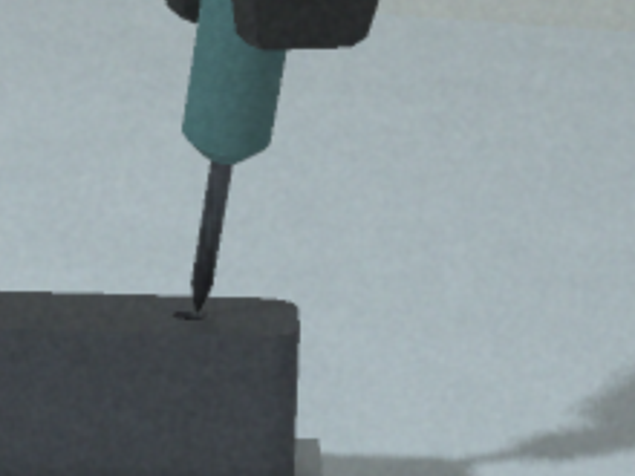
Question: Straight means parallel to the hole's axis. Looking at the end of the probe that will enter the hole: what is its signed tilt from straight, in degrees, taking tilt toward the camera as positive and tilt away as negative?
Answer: -19.4°
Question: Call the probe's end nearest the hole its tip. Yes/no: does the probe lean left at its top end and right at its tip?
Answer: no
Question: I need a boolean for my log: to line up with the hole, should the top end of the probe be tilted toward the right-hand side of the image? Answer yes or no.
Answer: no
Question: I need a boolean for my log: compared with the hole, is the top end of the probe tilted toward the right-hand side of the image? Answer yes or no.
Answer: yes
